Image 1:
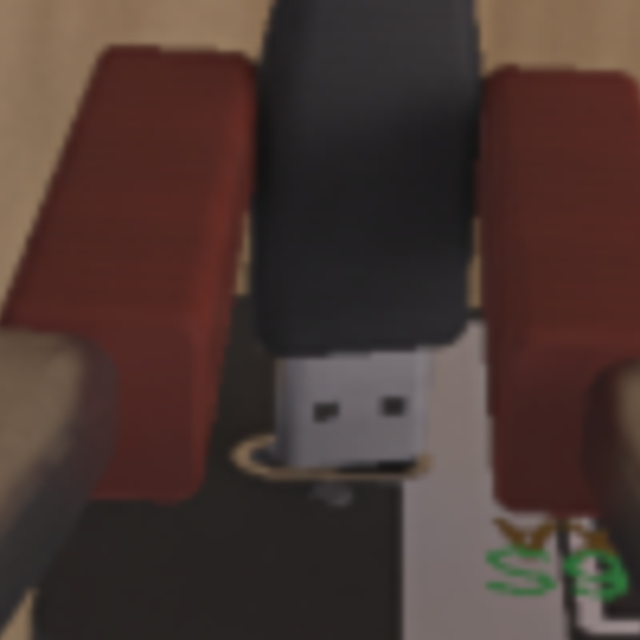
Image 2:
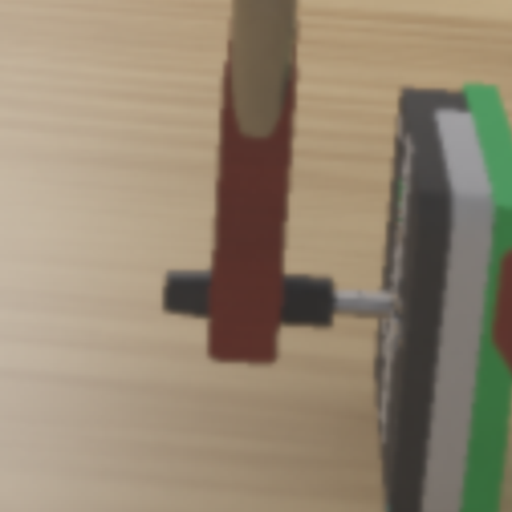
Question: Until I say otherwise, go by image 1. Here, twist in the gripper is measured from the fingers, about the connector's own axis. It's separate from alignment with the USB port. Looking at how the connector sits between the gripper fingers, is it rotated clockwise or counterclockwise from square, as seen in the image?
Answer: Counterclockwise
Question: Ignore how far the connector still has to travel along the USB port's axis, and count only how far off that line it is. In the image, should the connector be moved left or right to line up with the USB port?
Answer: Left
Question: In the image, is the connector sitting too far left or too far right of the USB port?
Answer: Right
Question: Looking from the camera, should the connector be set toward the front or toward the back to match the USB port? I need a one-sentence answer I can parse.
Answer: It should be set toward the back.
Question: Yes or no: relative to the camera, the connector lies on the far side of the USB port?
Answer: No
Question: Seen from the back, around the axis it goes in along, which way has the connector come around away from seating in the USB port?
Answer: Counterclockwise
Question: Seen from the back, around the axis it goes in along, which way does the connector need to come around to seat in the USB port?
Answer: Clockwise
